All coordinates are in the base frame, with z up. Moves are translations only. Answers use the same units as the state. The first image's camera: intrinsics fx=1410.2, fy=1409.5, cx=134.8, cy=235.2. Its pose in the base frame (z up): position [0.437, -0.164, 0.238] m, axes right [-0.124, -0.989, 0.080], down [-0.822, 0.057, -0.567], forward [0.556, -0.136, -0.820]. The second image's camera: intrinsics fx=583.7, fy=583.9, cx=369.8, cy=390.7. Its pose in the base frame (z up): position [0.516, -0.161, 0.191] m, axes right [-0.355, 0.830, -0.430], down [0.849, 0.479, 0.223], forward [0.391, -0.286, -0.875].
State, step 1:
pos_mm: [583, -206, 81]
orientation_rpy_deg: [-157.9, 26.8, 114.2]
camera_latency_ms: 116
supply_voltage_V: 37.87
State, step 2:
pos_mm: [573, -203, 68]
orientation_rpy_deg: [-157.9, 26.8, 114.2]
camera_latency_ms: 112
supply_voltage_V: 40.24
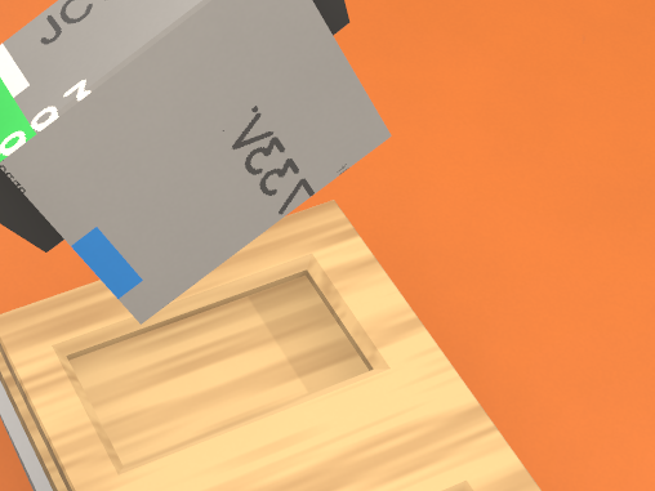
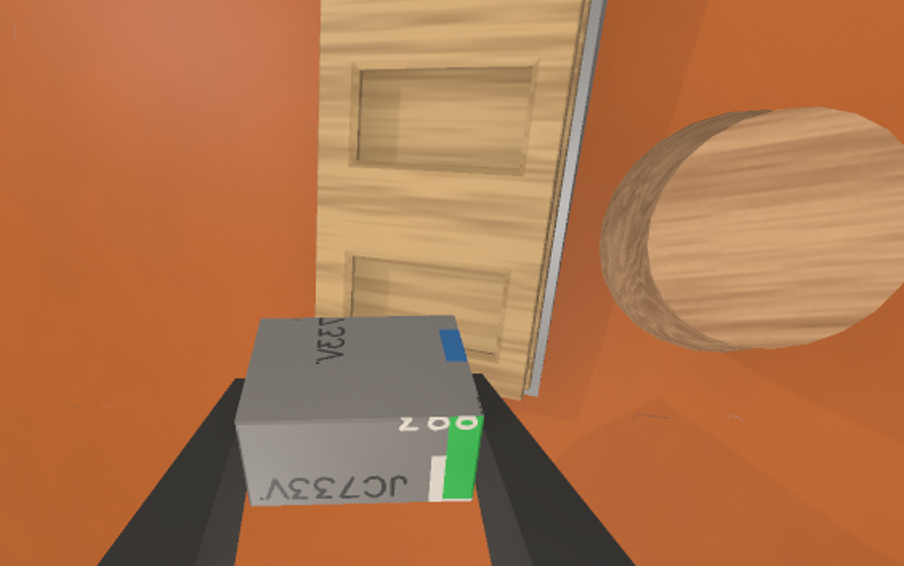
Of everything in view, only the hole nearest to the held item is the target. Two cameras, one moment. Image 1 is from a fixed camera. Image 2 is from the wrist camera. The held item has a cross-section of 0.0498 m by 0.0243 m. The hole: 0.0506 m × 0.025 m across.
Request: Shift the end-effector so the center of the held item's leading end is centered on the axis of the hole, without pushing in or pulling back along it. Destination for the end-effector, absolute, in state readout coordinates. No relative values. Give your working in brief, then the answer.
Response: Now at [573, -203, 68]
Move by [-8, 0, 1]
x: 573 - 8 = 565
y: -203 + 0 = -203
z: 68 + 1 = 69
Final answer: [565, -203, 69]
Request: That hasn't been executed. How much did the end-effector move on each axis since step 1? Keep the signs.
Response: [-10, 3, -13]
